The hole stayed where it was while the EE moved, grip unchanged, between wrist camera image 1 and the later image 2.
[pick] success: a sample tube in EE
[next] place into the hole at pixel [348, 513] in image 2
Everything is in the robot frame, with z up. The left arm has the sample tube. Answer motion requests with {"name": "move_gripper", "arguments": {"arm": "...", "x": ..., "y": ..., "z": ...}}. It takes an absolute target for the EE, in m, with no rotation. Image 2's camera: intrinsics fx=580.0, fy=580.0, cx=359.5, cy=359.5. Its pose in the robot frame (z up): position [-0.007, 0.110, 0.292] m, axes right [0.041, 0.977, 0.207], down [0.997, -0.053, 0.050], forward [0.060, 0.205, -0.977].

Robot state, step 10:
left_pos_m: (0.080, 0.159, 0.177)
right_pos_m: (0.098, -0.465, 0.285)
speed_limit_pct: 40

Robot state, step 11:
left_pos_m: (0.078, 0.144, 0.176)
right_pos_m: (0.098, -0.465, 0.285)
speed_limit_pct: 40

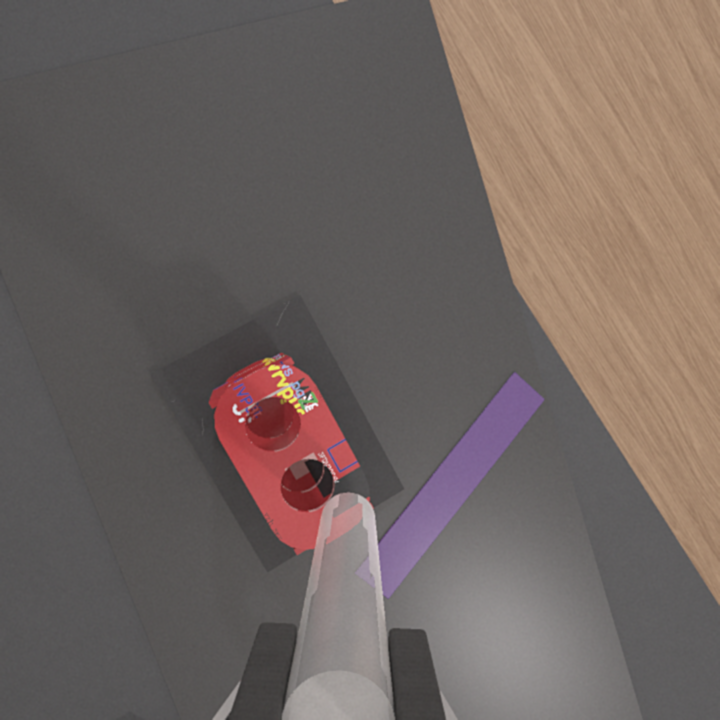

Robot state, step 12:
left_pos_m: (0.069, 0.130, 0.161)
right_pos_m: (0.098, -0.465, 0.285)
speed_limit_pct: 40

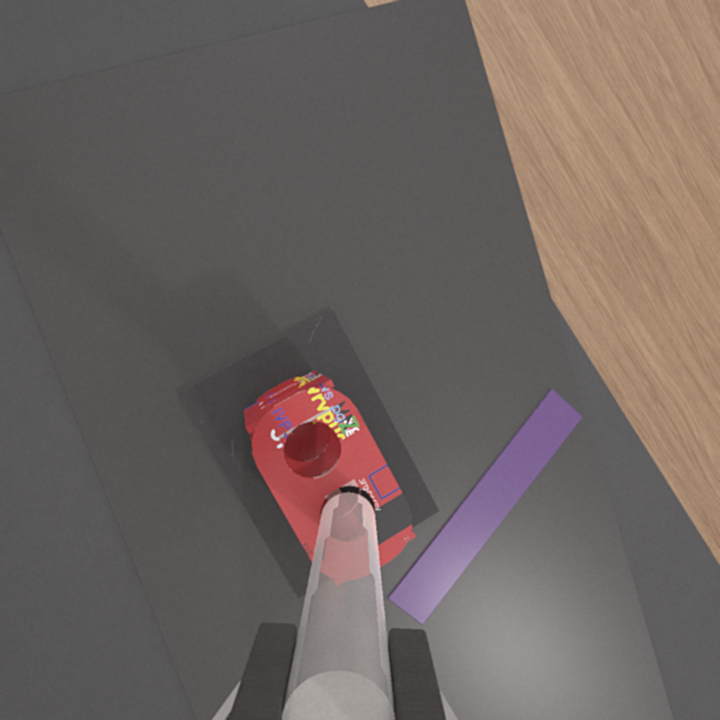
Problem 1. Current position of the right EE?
(0.098, -0.465, 0.285)
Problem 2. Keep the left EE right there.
{"name": "move_gripper", "arguments": {"arm": "left", "x": 0.069, "y": 0.130, "z": 0.161}}
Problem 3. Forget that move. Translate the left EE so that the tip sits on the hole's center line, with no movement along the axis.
{"name": "move_gripper", "arguments": {"arm": "left", "x": 0.069, "y": 0.131, "z": 0.161}}
